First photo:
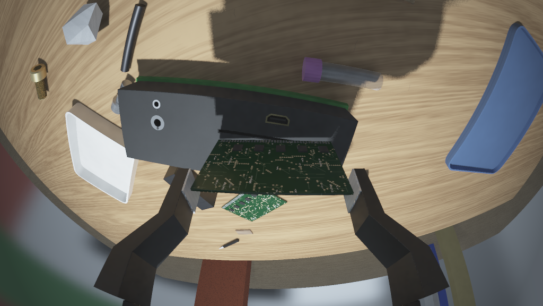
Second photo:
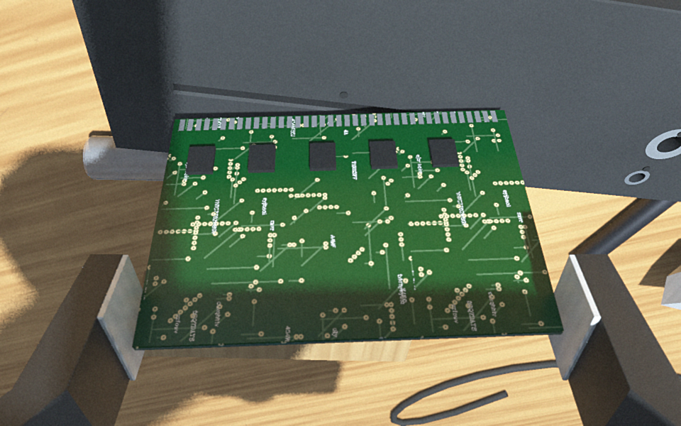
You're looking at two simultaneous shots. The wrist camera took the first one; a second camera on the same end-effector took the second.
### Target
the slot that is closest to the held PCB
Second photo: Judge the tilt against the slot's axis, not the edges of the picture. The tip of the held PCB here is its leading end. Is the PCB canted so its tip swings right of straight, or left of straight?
Left
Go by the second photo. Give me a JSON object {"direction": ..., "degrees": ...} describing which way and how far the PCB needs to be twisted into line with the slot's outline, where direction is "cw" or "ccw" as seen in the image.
{"direction": "cw", "degrees": 9.3}
